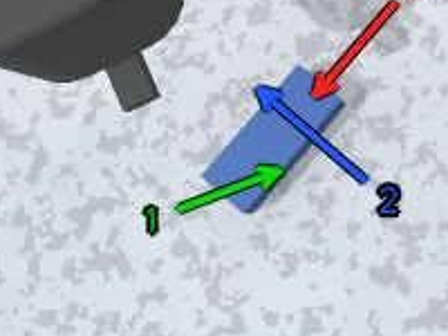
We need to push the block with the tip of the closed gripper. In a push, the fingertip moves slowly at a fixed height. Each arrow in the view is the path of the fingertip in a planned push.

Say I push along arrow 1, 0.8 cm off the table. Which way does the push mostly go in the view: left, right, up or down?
right

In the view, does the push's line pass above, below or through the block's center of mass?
Below it

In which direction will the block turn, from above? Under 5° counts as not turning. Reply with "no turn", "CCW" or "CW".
CCW
